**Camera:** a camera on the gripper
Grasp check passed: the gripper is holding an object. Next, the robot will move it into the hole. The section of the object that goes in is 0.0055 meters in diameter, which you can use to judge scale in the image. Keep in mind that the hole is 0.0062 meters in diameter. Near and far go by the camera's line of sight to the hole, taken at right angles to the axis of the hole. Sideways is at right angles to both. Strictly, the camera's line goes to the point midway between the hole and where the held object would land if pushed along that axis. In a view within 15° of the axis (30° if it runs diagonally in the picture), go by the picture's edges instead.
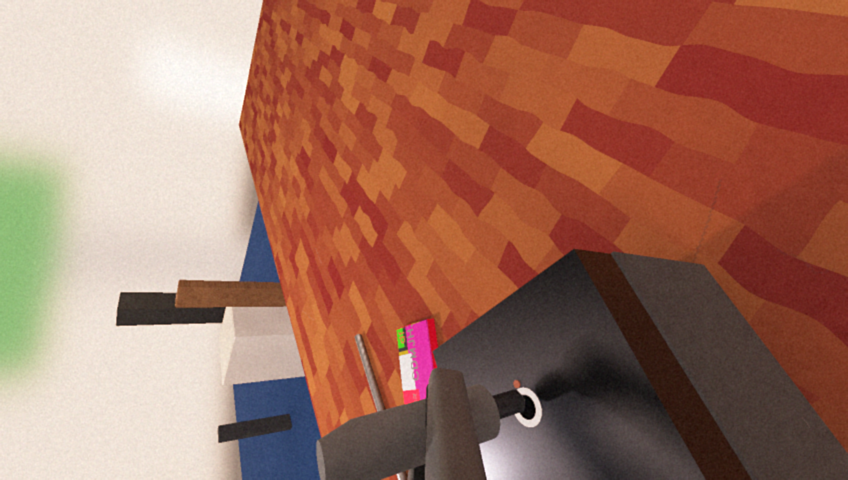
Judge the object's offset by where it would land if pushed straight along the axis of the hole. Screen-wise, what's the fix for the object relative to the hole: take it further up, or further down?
Take it further down on the screen.

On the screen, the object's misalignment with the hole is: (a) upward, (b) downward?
(a) upward

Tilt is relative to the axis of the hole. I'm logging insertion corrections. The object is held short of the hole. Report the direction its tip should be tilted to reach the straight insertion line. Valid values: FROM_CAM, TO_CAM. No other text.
FROM_CAM

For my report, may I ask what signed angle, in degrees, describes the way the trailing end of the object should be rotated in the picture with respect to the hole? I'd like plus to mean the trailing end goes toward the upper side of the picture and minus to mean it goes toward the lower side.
+3.6°

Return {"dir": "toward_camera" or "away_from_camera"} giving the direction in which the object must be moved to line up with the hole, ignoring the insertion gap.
{"dir": "away_from_camera"}

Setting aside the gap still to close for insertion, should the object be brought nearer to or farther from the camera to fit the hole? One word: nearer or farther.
farther
